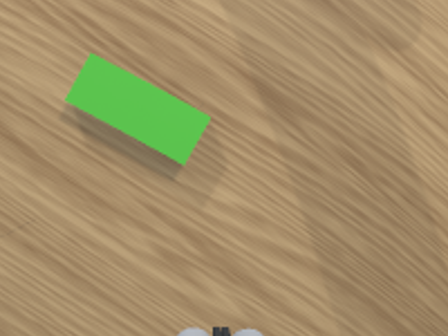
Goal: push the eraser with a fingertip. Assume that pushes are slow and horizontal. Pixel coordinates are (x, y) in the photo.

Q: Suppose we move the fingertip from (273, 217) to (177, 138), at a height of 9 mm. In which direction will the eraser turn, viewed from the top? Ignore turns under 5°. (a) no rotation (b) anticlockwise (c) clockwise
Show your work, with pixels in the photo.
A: In the photo, it goes mostly left.
The center of mass is at (138, 108).
The push's line passes through the center of mass.
Pushing left, through the center of mass, slides it with almost no turn.
Answer: a
